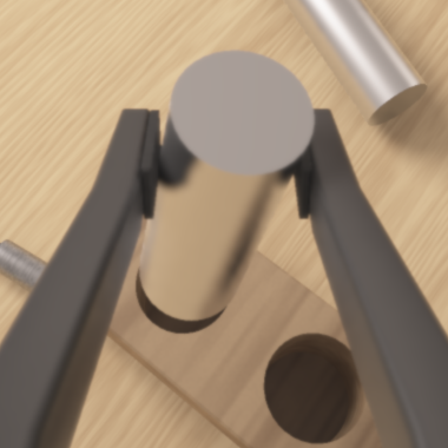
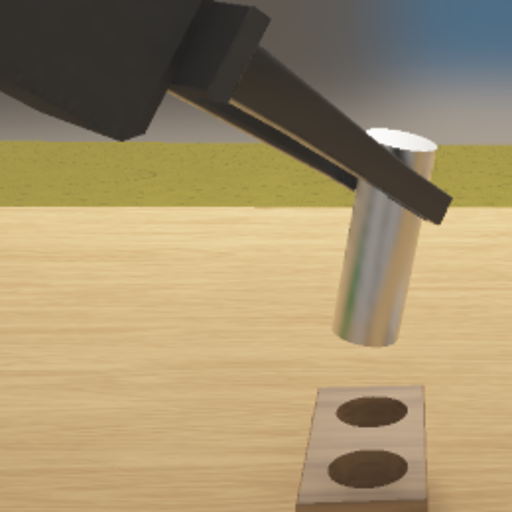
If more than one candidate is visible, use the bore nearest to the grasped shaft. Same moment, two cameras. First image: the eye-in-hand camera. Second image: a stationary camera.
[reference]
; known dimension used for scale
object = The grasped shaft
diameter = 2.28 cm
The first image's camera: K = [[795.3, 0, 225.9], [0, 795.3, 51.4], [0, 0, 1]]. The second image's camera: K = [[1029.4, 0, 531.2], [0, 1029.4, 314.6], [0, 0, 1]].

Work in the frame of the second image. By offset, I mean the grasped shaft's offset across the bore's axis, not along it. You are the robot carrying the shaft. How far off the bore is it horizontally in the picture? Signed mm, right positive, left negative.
-1.5 mm

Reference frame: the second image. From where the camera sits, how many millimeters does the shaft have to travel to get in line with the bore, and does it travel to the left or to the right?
1.5 mm, to the right

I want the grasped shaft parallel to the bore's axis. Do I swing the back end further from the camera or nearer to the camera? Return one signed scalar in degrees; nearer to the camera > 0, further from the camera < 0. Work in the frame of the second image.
-3

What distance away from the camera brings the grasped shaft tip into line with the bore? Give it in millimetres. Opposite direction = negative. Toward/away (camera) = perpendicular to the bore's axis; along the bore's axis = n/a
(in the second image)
+4.7
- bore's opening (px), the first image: (183, 283)
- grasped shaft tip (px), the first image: (190, 269)
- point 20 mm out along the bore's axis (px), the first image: (180, 264)
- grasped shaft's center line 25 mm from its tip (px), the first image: (205, 222)
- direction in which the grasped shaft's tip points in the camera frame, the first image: [-0.16, 0.58, 0.80]
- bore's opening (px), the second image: (372, 411)
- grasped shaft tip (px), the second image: (365, 332)
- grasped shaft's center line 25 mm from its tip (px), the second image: (378, 264)
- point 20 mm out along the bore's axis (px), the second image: (370, 359)
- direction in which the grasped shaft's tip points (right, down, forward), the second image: [-0.23, 0.90, 0.36]
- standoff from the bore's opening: 32.2 mm
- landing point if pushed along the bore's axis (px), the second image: (368, 417)
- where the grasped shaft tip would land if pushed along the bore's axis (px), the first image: (195, 298)

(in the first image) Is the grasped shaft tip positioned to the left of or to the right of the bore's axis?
right

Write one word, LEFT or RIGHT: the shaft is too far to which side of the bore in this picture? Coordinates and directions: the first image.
RIGHT

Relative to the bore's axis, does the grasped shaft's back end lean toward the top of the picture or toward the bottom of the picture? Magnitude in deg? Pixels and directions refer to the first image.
up, 8°

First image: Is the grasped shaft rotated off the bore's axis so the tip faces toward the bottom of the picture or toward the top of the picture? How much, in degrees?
down, 8°
